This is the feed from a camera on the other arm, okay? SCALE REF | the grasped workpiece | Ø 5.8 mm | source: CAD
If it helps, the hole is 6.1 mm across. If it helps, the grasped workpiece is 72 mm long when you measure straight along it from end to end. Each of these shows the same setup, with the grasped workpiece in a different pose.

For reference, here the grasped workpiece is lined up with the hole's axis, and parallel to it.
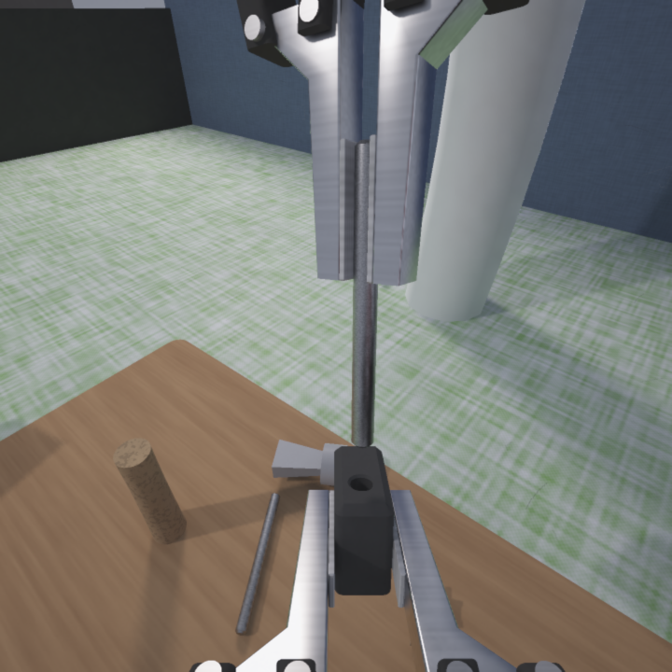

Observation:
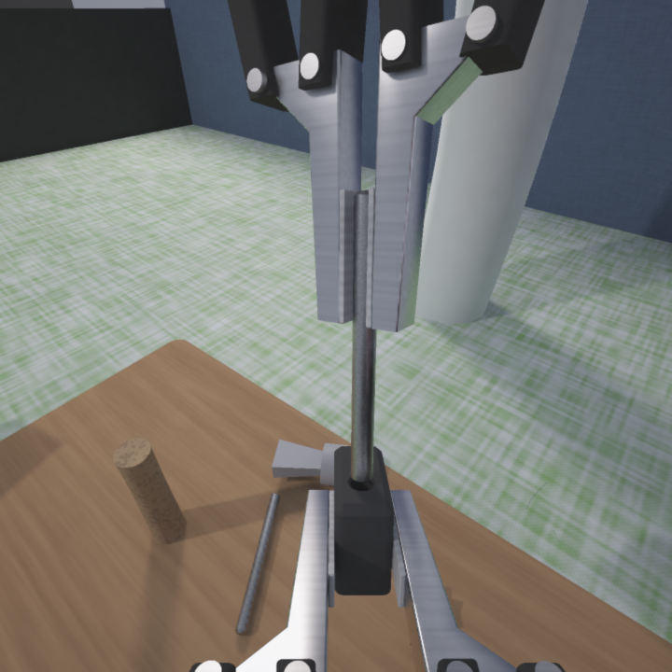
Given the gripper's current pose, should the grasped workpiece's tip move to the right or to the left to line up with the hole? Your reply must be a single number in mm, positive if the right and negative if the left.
0
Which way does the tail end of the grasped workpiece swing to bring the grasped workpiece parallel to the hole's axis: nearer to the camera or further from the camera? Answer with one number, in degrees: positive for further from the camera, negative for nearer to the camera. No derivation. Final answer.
0.0
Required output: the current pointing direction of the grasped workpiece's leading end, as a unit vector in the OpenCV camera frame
[0.00, 0.97, 0.26]
